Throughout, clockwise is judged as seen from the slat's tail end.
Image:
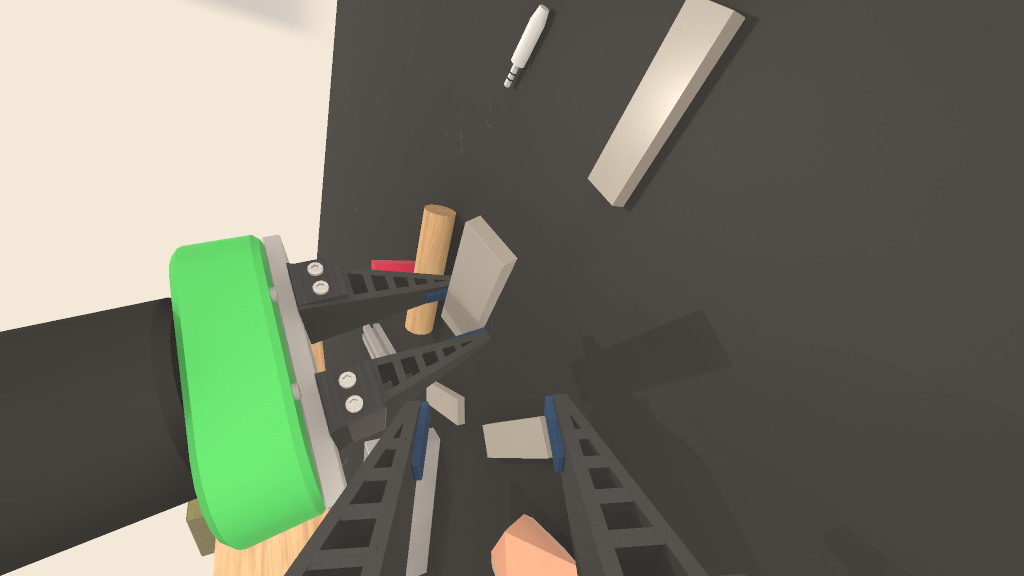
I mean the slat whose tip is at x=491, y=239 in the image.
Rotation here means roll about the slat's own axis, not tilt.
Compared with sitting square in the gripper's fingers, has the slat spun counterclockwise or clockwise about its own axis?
clockwise

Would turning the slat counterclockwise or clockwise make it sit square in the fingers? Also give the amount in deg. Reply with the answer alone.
counterclockwise, 14 degrees
